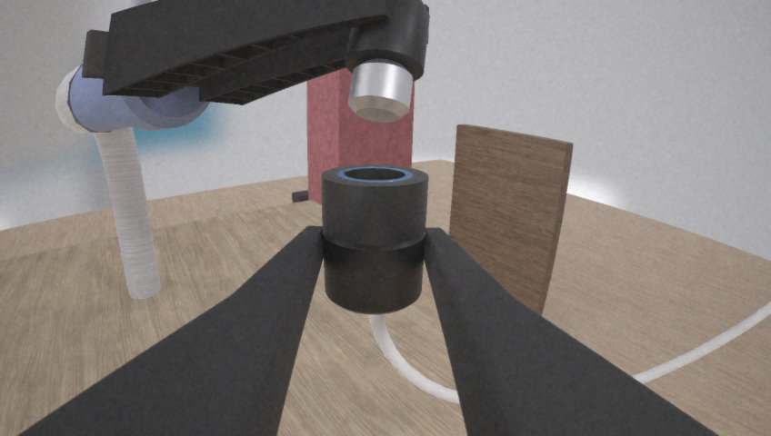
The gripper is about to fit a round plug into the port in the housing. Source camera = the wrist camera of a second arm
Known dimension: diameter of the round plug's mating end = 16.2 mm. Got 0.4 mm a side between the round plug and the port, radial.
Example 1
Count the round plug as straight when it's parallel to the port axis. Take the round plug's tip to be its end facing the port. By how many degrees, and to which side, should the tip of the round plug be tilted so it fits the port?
6.6° to the right
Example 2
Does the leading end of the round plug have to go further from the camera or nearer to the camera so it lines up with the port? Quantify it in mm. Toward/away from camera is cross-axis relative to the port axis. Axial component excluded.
1.7 mm further
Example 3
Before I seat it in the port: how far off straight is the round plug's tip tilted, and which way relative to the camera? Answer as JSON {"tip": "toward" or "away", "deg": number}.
{"tip": "toward", "deg": 20.9}
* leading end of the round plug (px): (377, 115)
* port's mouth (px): (374, 173)
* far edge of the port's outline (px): (375, 168)
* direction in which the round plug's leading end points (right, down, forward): [-0.13, 0.99, -0.05]
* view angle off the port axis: 78.5°
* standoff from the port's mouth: 16.0 mm
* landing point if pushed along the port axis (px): (376, 175)
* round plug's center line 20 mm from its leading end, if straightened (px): (378, 40)
